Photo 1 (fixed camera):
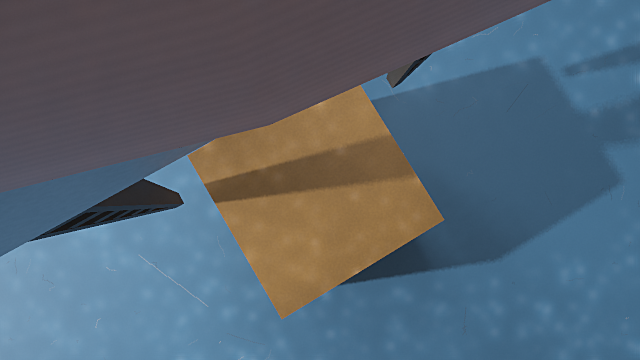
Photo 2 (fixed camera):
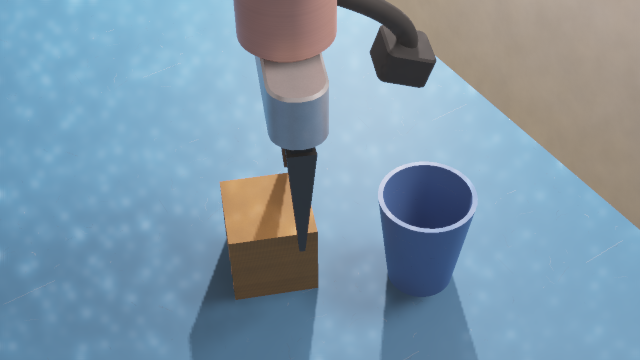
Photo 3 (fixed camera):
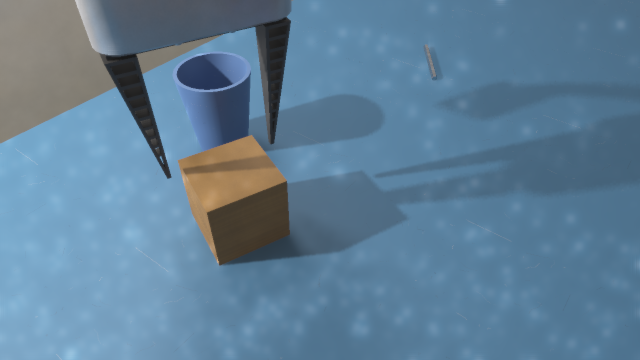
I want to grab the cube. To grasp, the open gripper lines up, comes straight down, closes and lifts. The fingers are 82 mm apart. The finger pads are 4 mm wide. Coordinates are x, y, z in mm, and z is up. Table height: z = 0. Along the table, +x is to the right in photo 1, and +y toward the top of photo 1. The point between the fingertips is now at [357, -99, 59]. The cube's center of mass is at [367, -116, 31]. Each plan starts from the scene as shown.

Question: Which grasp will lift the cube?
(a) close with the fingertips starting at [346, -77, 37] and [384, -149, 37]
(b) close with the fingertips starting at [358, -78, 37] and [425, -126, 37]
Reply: (a)

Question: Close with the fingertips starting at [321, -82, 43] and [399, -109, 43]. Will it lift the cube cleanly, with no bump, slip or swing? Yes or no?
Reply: No

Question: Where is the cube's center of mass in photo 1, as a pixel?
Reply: [315, 194]
